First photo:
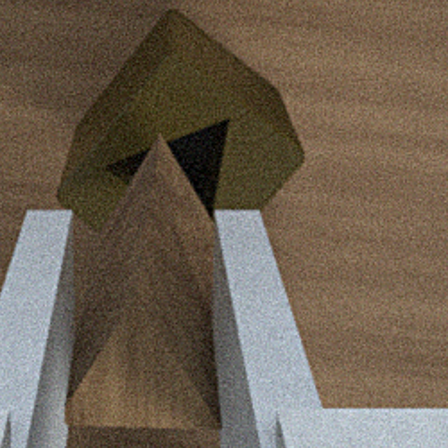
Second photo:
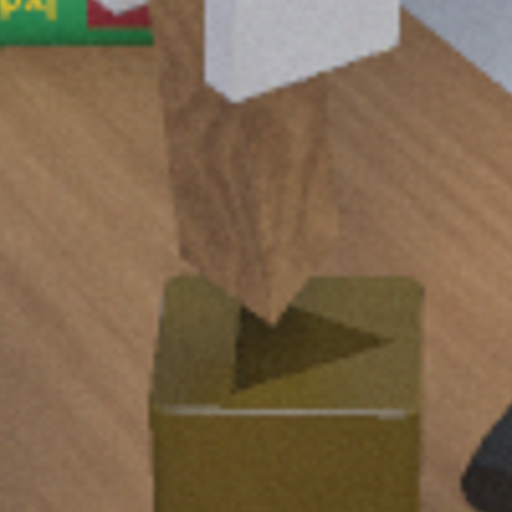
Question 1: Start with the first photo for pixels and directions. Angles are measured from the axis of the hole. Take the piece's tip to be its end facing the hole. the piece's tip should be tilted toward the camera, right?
no
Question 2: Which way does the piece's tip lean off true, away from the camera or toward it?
Toward
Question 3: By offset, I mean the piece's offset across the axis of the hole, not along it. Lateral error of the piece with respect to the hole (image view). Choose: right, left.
Left
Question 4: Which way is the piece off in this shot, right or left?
It's off to the left.
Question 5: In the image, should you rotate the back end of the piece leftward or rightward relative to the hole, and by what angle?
Rightward, 2°
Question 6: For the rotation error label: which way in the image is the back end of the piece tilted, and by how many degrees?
Left, 2°
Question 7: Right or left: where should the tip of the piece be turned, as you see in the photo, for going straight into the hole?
left
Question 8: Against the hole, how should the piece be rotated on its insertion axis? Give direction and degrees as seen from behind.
Clockwise 38°
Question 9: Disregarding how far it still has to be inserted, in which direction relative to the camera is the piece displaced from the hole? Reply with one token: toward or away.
away
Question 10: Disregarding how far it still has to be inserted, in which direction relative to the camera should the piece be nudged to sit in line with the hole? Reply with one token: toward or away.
toward
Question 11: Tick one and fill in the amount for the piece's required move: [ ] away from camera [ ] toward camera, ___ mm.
Toward camera, 1 mm
